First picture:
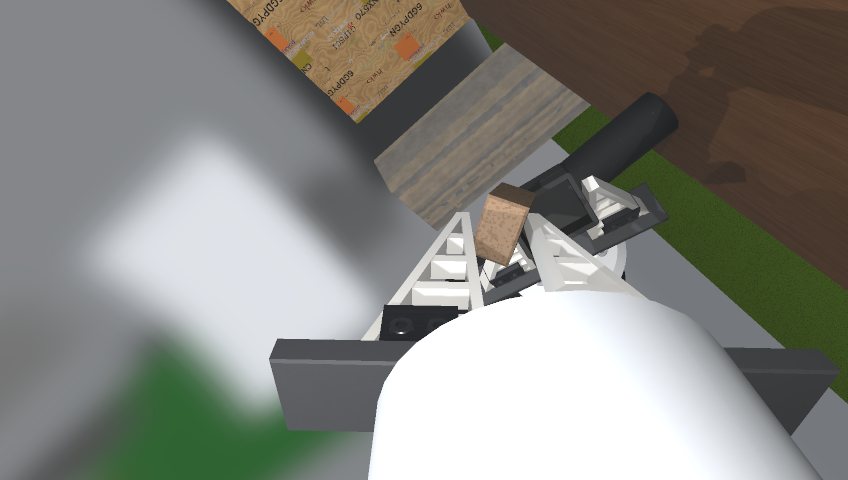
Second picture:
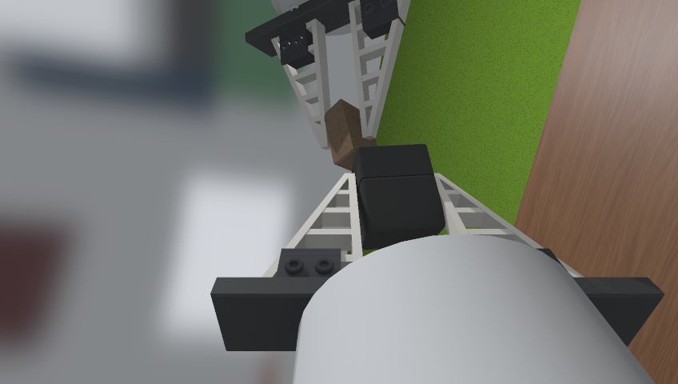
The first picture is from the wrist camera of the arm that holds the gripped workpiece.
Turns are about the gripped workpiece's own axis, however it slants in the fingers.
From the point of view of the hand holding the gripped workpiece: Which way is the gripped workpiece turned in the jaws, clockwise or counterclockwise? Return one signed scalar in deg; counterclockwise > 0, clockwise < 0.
-15.8
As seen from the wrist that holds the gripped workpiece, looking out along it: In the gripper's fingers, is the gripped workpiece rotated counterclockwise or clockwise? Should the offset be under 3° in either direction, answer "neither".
clockwise
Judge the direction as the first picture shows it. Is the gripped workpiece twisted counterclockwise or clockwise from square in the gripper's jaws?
clockwise
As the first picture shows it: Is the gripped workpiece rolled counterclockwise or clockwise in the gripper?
clockwise
